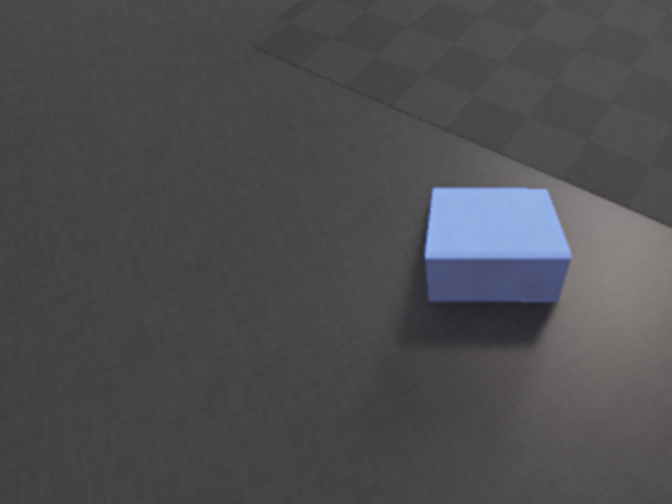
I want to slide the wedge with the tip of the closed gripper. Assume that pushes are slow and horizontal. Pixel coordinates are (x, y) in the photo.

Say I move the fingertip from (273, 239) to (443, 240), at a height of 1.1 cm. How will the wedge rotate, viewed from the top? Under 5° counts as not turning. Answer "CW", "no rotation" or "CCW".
no rotation
